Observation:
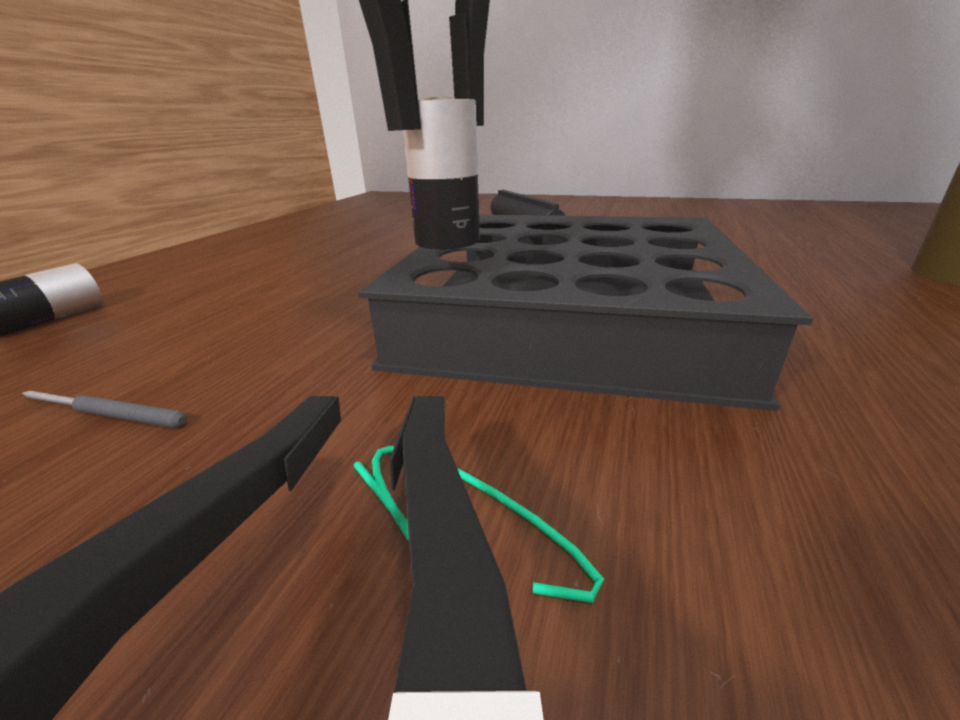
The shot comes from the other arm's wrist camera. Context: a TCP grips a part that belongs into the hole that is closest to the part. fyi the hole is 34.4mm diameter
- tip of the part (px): (447, 241)
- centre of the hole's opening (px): (446, 274)
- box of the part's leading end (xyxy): [415, 233, 479, 249]
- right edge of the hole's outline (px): (478, 272)
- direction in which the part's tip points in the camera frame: [0.03, 0.87, 0.49]
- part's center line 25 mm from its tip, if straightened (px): (444, 188)
